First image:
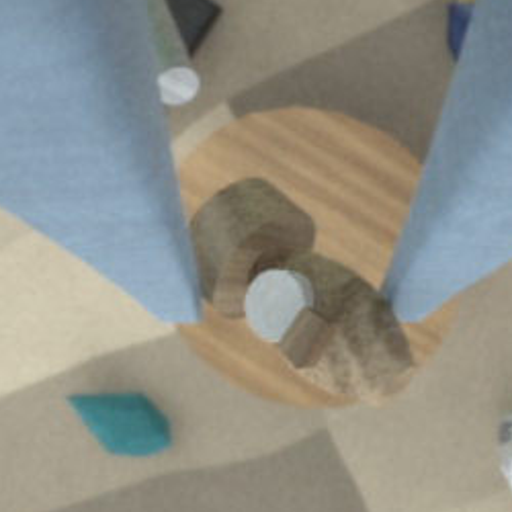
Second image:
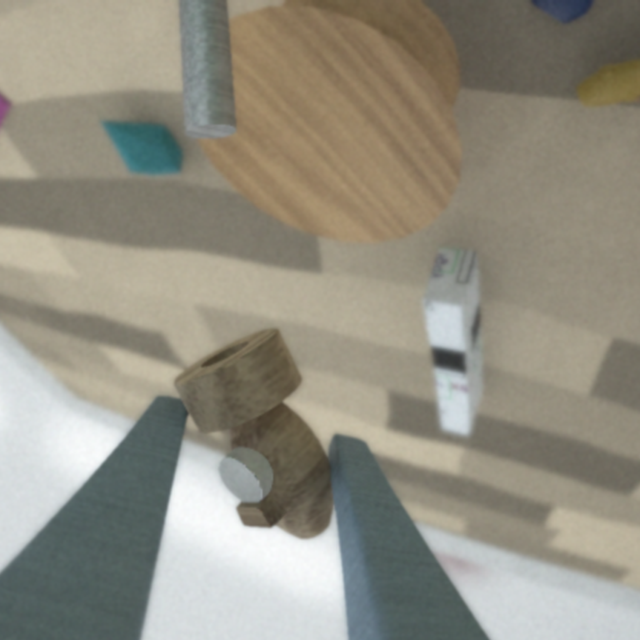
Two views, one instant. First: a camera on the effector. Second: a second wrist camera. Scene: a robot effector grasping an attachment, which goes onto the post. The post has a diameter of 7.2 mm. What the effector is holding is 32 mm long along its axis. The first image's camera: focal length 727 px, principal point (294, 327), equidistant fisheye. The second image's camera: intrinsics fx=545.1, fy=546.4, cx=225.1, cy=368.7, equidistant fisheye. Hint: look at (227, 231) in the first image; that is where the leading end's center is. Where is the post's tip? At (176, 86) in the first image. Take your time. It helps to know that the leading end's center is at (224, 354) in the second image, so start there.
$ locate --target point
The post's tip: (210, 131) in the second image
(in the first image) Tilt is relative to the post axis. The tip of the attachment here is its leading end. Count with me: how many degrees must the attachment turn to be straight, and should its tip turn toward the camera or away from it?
7 degrees, away from the camera.
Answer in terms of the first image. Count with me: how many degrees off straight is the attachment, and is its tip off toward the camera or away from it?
7 degrees, toward the camera.
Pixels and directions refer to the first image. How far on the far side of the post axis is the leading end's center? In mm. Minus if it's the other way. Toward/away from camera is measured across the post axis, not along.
2.9
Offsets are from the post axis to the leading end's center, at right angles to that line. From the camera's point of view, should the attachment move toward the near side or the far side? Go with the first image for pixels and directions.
Toward the near side.
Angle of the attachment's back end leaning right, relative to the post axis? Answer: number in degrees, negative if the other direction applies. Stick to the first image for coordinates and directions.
22
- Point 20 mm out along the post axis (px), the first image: (205, 160)
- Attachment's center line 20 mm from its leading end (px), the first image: (330, 324)
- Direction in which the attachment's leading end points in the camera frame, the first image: [-0.66, -0.63, 0.41]
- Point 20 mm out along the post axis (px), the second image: (219, 272)
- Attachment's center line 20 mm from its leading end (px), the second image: (283, 469)
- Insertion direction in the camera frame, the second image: [-0.06, -0.99, -0.15]
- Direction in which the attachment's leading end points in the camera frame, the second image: [-0.45, -0.88, -0.17]
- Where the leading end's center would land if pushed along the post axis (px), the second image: (211, 137)
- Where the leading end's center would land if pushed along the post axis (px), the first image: (178, 100)
